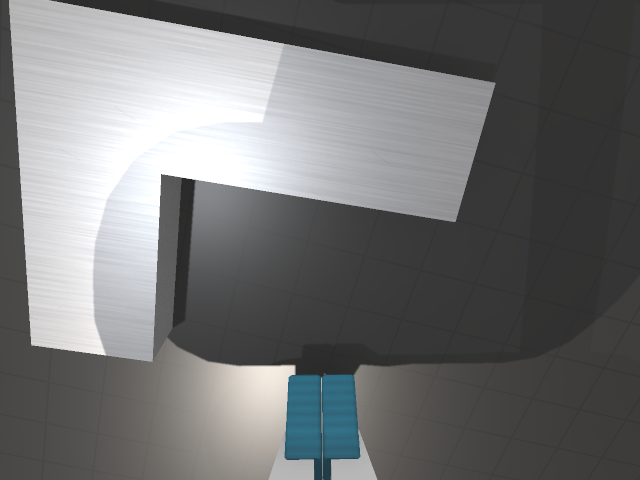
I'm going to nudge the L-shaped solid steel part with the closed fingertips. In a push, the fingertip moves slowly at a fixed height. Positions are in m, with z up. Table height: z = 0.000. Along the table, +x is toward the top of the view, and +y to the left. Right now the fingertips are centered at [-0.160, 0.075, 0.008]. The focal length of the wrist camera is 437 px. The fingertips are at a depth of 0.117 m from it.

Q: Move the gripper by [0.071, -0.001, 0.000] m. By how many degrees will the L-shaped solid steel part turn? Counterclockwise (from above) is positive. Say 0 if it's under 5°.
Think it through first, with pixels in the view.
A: The push goes from [321, 389] to [327, 115].
In the view, it goes mostly up.
The center of mass is at [202, 164].
The push's line passes right of the center of mass.
Pushing up, right of the center of mass, turns it counterclockwise.
Answer: 24
